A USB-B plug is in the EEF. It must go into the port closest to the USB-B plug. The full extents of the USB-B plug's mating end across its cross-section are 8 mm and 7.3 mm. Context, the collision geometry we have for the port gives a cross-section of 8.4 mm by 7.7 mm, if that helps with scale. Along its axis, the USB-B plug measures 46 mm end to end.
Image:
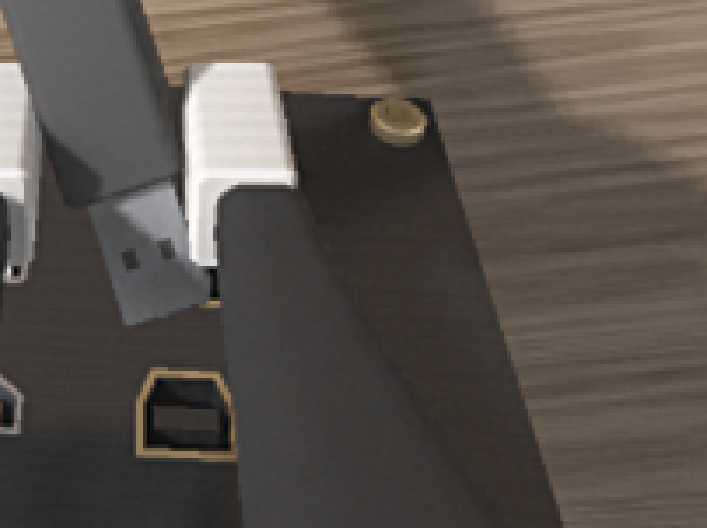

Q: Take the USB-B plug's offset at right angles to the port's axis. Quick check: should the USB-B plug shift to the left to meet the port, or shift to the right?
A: It should shift to the right.
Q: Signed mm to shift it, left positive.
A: -2.6 mm
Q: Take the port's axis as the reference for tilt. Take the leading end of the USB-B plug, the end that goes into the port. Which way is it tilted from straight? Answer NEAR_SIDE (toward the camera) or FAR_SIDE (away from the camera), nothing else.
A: NEAR_SIDE
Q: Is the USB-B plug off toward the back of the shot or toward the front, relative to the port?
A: Toward the back
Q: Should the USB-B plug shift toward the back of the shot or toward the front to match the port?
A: Toward the front
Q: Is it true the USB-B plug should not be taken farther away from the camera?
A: Yes
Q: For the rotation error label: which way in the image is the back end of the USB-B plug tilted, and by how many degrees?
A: Left, 24°
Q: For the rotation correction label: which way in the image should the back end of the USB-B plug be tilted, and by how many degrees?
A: Right, 24°
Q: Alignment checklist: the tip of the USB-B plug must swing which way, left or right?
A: left
